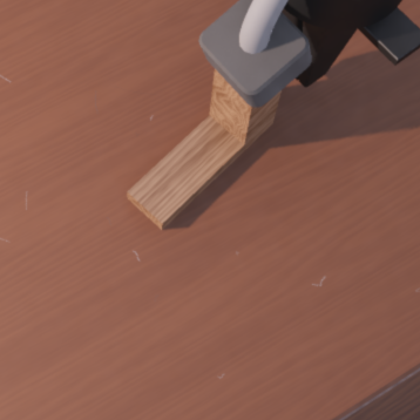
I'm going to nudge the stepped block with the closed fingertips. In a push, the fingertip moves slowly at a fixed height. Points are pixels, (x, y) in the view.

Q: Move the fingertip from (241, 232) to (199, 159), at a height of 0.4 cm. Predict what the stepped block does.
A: It slides, and turns clockwise by about 35° (seen from above).
